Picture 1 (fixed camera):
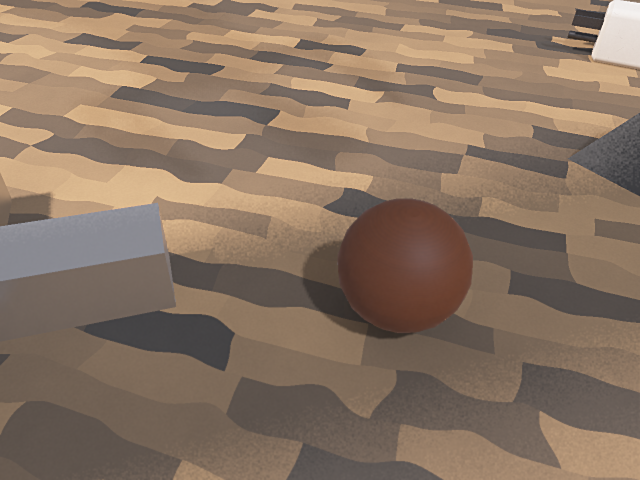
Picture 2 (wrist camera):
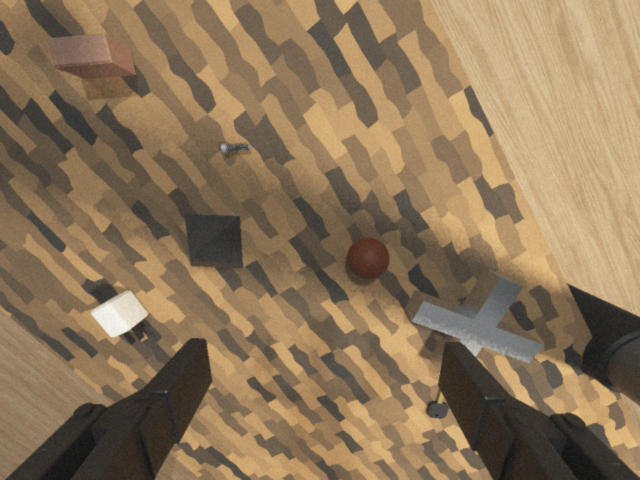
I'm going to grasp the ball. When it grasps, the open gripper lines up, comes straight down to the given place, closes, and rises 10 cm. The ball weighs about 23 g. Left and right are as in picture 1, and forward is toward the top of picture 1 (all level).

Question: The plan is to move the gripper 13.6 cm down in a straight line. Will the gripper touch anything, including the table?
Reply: Yes.
